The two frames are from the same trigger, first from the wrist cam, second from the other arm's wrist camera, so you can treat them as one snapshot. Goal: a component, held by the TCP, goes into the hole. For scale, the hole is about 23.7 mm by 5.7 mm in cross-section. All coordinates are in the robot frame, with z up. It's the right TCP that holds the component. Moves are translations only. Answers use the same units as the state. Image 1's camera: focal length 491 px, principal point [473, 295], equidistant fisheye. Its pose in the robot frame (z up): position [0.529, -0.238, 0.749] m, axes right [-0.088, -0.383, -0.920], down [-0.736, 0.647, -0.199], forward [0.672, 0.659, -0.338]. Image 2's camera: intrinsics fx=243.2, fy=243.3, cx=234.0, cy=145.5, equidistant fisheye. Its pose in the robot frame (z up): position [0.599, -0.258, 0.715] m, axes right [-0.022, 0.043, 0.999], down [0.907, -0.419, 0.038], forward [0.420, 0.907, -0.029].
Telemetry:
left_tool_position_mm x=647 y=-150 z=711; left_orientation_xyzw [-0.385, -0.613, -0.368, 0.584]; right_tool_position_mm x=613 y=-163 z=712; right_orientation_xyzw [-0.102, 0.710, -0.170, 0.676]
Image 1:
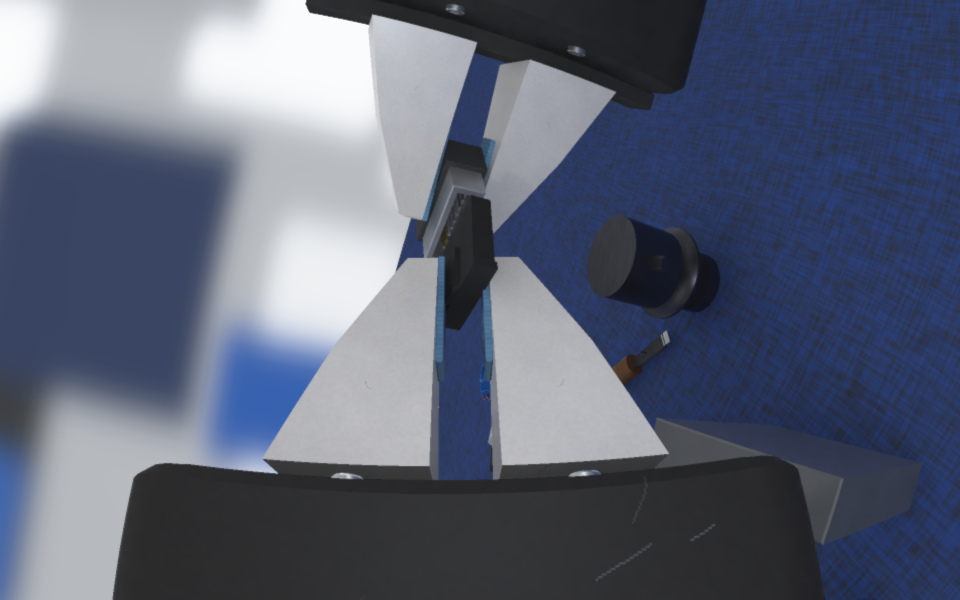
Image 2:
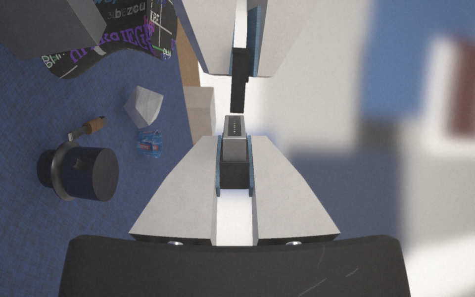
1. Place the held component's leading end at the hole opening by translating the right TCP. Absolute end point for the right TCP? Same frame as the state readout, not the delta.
x=624 y=-154 z=711

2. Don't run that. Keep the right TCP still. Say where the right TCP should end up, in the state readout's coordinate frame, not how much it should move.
x=613 y=-163 z=712
